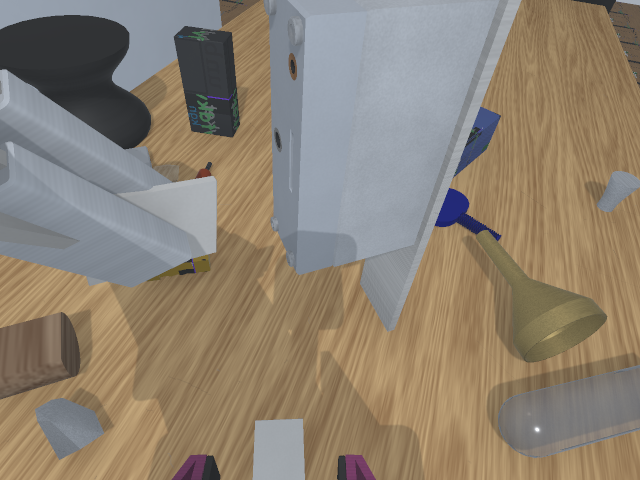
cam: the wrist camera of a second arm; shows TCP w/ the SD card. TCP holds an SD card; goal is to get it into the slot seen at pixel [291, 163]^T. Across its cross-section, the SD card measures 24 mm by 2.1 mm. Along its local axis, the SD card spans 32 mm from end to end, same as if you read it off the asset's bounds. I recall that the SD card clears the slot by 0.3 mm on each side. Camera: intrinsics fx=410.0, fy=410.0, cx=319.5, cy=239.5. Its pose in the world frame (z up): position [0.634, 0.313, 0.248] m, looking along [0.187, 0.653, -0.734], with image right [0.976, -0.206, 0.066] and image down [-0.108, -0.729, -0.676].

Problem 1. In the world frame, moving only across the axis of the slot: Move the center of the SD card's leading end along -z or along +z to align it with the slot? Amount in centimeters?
1.10 cm -z
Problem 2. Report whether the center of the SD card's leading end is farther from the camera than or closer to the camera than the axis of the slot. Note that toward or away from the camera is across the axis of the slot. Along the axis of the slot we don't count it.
closer
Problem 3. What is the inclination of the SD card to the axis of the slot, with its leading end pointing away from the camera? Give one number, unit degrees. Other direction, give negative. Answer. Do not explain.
+11.9
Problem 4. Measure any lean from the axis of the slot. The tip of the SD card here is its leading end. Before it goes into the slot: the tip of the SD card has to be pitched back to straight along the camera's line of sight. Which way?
Toward the lens
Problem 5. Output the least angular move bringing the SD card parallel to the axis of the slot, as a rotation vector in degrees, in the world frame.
[1, -8, -9]
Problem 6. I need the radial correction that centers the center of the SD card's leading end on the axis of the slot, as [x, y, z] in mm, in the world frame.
[-5.3, 29.1, -11.0]
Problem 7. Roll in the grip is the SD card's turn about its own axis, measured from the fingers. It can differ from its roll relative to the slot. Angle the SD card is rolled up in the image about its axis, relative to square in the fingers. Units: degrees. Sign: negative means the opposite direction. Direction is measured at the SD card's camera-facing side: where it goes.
+19.7
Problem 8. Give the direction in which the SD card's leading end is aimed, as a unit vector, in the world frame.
[0.94, 0.32, -0.14]
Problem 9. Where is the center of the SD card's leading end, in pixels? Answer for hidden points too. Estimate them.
(215, 216)
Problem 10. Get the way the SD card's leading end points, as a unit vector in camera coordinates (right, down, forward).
[0.84, -0.24, 0.49]
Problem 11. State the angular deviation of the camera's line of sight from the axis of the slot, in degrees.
74.1
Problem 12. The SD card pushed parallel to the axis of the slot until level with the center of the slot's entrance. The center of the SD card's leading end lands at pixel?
(326, 192)
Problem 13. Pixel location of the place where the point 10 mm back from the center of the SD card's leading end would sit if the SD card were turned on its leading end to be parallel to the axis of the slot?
(176, 224)
